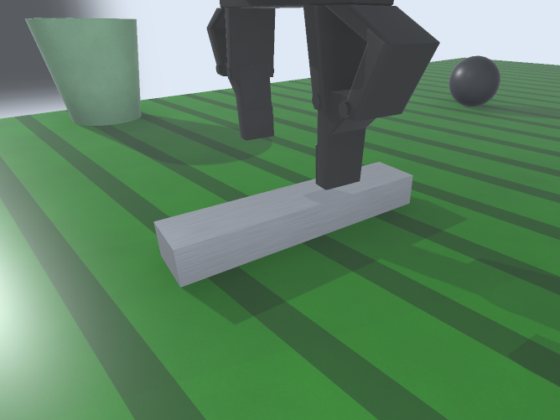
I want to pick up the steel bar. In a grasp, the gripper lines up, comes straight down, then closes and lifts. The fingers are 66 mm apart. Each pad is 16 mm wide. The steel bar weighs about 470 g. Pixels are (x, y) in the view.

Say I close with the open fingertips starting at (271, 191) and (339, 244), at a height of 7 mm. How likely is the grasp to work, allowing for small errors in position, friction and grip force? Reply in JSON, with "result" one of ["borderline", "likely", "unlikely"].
{"result": "likely"}
